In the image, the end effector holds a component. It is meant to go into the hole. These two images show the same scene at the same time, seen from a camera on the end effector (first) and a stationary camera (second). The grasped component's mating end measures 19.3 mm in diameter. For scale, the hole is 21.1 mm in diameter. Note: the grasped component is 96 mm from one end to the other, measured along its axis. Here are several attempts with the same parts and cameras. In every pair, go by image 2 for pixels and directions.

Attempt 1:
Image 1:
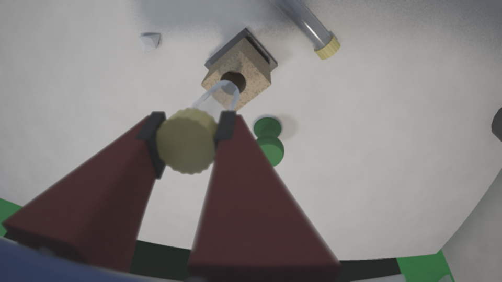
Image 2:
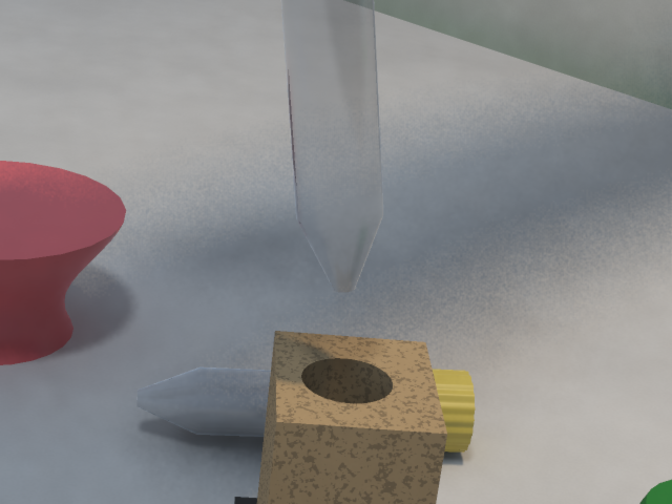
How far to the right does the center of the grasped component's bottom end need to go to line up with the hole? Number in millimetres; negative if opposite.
3.3

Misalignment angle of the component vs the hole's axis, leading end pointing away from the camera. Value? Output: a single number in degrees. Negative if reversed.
-3

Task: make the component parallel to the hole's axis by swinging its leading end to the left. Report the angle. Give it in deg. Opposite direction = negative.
10

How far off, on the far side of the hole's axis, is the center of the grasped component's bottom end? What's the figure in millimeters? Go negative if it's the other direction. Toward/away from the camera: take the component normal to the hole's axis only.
2.3

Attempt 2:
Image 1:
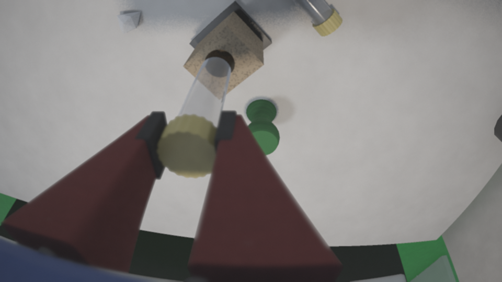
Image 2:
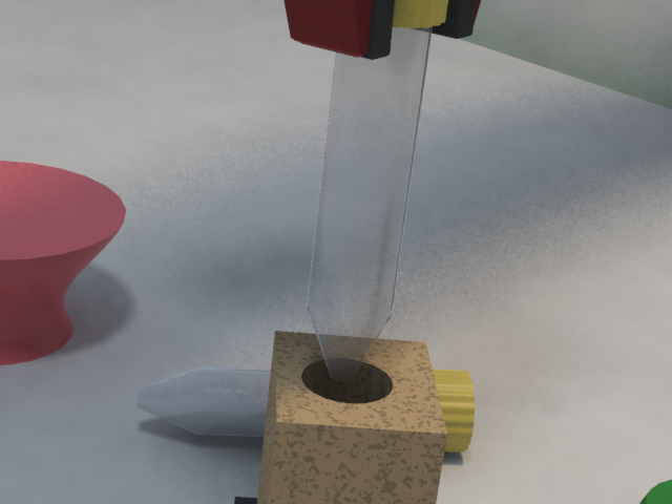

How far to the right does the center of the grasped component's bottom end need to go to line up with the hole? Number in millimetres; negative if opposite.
1.6

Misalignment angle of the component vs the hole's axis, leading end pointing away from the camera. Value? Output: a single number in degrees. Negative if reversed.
0

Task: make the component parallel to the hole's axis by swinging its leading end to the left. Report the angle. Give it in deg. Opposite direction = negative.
0

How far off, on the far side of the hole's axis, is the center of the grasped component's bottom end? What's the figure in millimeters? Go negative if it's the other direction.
1.0

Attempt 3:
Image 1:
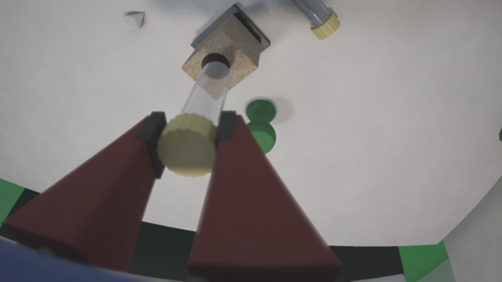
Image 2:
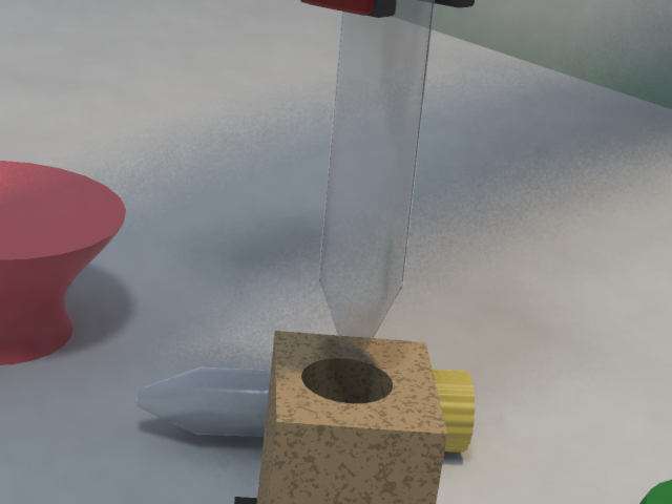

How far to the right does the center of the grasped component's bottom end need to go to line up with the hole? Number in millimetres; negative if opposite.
-0.6

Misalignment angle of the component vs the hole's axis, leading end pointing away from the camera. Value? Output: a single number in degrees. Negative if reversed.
-5

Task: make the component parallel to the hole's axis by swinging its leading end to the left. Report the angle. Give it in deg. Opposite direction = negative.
2

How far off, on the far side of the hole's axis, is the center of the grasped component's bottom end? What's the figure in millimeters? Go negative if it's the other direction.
4.6

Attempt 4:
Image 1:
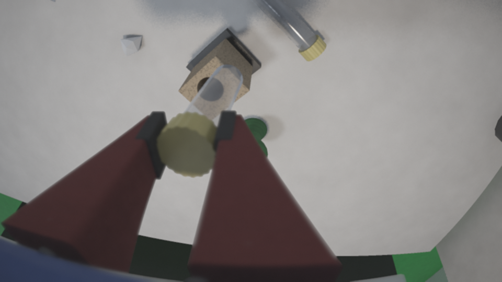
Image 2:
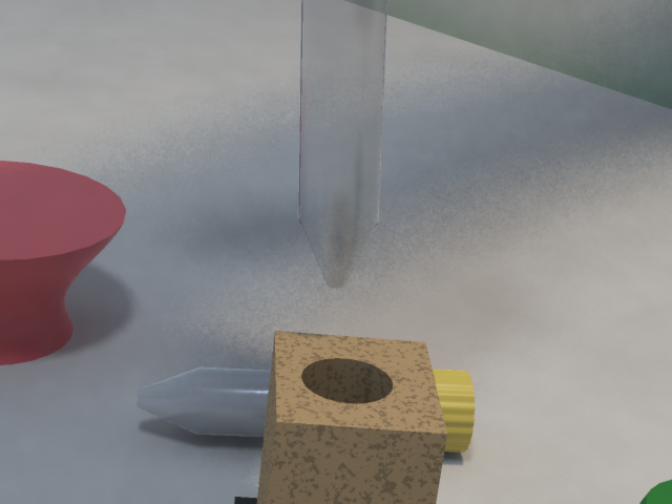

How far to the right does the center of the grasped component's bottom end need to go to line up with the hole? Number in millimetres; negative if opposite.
5.4

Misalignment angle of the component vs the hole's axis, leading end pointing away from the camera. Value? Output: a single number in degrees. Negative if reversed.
2

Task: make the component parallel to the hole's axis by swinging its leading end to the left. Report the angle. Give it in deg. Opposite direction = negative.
5

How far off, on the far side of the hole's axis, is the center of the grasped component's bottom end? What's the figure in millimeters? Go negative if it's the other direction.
27.6
